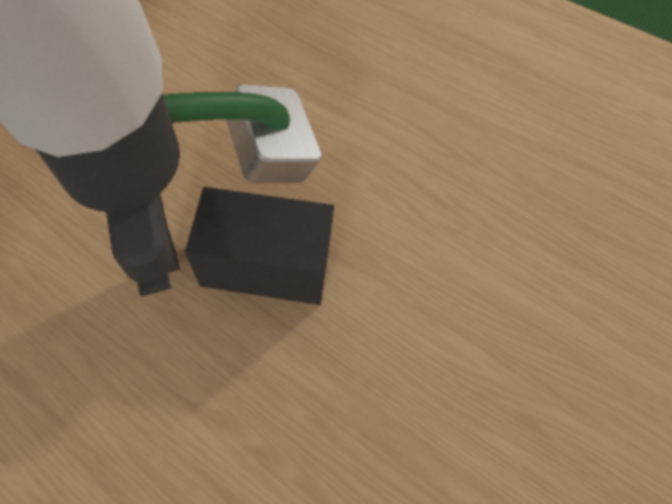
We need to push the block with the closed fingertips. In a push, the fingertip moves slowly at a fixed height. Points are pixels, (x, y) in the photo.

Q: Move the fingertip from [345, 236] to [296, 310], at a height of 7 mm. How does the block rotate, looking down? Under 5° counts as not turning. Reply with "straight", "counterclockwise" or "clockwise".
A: clockwise
